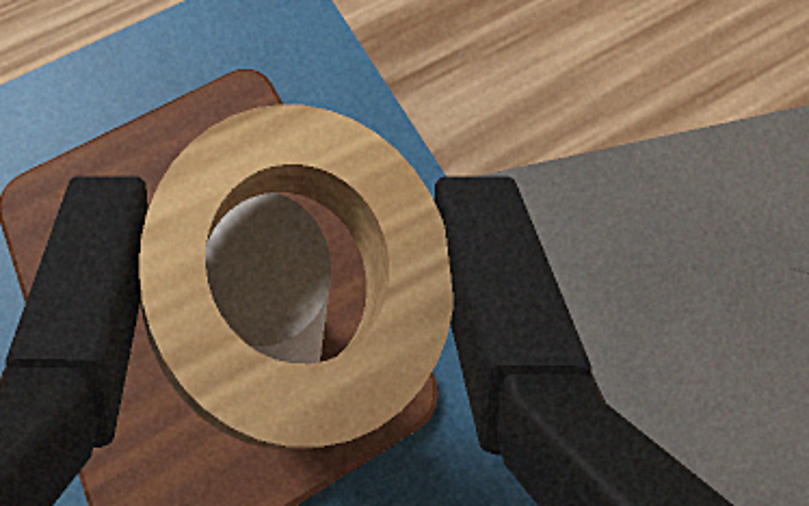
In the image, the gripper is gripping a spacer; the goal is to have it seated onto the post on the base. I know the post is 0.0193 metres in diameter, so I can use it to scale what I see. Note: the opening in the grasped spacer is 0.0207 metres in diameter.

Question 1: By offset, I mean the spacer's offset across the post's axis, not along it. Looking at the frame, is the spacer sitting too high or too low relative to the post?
Too low

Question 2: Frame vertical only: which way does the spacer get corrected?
Toward the top

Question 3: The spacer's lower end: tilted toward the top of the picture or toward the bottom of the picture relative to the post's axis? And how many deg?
Up, 2°
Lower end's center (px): [283, 278]
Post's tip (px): [257, 264]
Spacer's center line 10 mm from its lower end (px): [294, 262]
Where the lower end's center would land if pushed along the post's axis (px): [284, 291]
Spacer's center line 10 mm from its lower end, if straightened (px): [282, 258]
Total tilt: 8°
